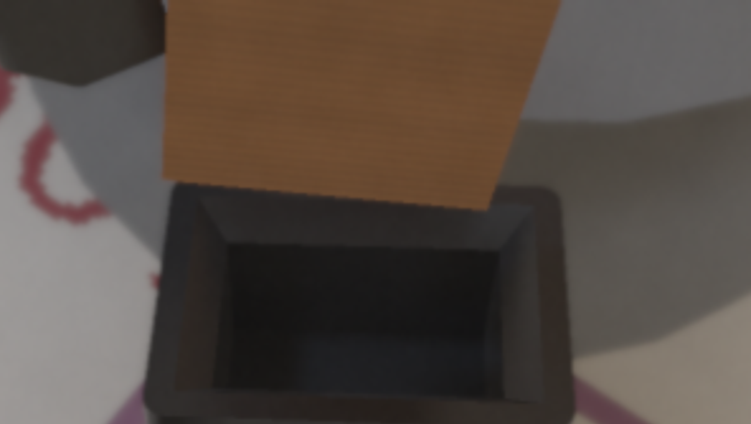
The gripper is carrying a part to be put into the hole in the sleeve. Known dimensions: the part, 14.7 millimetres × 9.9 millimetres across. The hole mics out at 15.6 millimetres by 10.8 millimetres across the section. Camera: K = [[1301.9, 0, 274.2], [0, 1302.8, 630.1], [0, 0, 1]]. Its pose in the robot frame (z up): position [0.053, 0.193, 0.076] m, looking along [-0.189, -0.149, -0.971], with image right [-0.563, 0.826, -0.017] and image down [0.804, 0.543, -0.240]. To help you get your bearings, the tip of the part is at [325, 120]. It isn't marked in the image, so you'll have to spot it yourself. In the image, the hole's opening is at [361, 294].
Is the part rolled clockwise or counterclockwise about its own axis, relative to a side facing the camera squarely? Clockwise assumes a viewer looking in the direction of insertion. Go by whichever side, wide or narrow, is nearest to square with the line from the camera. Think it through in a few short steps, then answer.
Across its tip, its midline runs from [179, 106] to [468, 134]
Square to the camera, that would run from [181, 92] to [468, 148]
So it's rolled about 7° counterclockwise
Answer: counterclockwise

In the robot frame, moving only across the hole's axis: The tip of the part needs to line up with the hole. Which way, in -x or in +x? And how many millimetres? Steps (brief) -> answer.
Move right ≈ 2.1 mm, along [-0.53, 0.85, 0.01]
Move away from the camera ≈ 0.1 mm, along [-0.82, -0.50, -0.27]
x: 2.1 × -0.53 + 0.1 × -0.82 = -1.2 mm
Answer: -x, 1.2 mm

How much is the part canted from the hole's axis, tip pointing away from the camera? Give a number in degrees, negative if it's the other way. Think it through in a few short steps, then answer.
If it were straight, the part would be seen about 51° from end-on
It's seen about 46° from end-on
Its rear end leans 51 - 46 = 5° toward the camera, so its tip points away from the camera
Answer: 5

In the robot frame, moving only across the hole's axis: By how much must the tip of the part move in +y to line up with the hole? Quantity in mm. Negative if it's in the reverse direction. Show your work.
Move right ≈ 2.1 mm, along [-0.53, 0.85, 0.01]
Move away from the camera ≈ 0.1 mm, along [-0.82, -0.50, -0.27]
y: 2.1 × 0.85 + 0.1 × -0.5 = 1.7 mm
Answer: 1.7

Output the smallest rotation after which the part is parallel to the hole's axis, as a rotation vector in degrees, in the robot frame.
[9, -1, 2]

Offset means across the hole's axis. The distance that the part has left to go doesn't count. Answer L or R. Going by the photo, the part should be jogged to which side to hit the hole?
R

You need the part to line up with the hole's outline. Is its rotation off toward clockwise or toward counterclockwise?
It's off toward counterclockwise.

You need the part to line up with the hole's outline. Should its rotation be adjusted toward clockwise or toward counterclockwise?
It should be adjusted toward clockwise.

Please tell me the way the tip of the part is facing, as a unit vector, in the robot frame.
[0.21, 0.00, -0.98]
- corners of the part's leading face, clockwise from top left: [184, 36], [465, 65], [472, 208], [173, 180]
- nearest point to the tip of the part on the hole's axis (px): [370, 120]
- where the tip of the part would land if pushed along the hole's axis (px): [322, 294]
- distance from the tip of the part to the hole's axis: 2.1 mm
